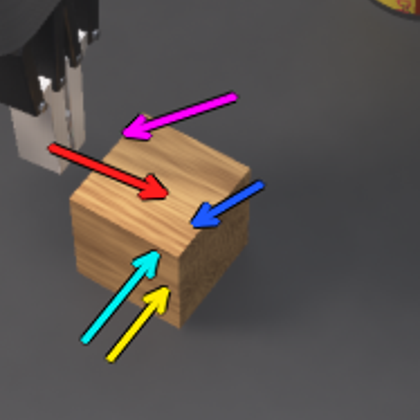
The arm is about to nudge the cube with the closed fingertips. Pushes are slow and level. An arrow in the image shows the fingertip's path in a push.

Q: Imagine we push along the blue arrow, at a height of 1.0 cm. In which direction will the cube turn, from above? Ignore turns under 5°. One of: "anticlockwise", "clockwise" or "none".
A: none
